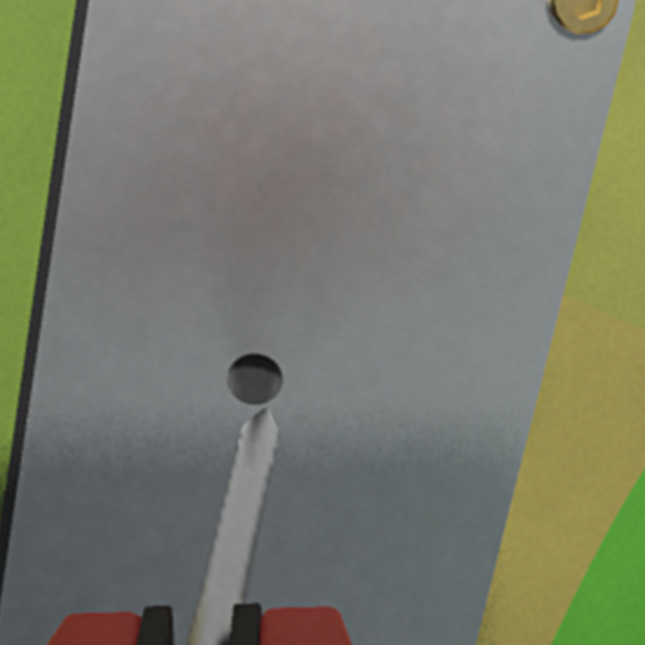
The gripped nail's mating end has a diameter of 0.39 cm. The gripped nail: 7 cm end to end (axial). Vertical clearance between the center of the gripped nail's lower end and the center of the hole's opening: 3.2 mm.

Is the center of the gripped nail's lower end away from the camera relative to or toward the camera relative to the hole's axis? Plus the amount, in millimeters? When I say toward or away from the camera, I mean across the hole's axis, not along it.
Away, 1.8 mm

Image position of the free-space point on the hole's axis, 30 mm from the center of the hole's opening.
(236, 534)

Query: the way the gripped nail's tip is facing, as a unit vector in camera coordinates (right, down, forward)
[0.05, -0.22, 0.97]

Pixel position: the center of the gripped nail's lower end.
(265, 409)

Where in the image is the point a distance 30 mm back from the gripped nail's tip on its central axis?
(229, 569)

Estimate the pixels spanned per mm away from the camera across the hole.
8.5

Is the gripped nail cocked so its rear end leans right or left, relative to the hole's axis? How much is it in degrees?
Left, 3 deg

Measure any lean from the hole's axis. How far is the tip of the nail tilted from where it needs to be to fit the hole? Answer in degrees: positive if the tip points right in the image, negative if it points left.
+3°

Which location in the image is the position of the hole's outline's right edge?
(282, 382)

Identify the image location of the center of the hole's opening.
(254, 379)

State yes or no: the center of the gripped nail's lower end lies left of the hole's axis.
No

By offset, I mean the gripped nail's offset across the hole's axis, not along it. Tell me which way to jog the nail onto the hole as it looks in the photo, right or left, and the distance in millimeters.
Left, 1.5 millimeters

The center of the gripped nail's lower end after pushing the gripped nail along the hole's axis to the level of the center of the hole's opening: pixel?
(267, 395)

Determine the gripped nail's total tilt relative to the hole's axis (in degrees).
4 deg
